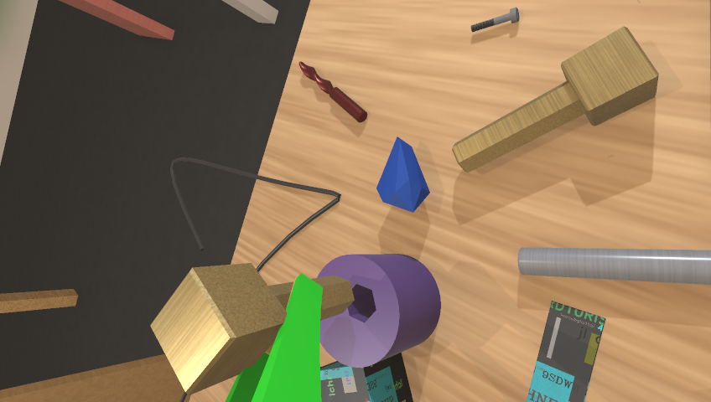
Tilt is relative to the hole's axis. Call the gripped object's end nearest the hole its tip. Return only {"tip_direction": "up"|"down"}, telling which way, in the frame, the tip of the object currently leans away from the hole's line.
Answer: {"tip_direction": "up"}
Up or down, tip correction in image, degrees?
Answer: Down 3°
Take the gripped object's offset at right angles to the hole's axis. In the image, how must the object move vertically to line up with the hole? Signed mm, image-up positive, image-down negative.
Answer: -6 mm
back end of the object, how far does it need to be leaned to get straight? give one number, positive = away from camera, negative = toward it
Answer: +7°
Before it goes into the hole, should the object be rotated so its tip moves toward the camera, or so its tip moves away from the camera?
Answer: It should be rotated so its tip moves toward the camera.
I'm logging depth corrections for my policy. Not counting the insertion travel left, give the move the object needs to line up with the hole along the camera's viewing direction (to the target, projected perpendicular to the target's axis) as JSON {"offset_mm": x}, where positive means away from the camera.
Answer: {"offset_mm": -4}
